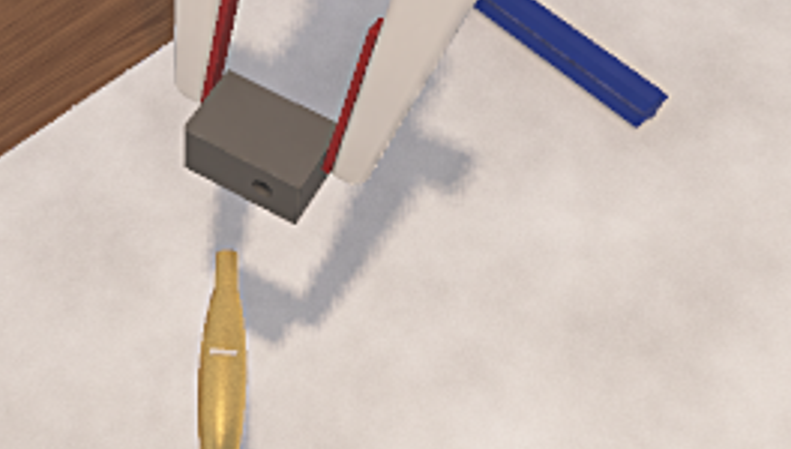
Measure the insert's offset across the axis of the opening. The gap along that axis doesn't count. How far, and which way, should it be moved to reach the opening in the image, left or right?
1.6 mm left
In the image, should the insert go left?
Yes
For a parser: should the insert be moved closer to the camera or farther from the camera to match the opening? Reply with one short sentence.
It should be moved closer to the camera.
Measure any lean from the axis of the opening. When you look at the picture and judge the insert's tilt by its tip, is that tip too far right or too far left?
The tip is too far left.
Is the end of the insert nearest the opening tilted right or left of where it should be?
left
